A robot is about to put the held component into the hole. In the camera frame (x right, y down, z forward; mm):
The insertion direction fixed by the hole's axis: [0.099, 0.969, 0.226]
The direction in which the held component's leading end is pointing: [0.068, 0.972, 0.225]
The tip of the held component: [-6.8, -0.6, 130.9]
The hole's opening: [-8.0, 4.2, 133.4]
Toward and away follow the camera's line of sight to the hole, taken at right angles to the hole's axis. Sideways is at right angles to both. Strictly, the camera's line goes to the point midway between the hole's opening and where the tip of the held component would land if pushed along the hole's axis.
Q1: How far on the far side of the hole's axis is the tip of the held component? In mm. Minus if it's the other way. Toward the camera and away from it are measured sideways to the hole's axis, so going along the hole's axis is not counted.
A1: -1
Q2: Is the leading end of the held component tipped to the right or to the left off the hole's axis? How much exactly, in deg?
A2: Left, 2 degrees
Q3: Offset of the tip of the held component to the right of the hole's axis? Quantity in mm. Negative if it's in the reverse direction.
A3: 2
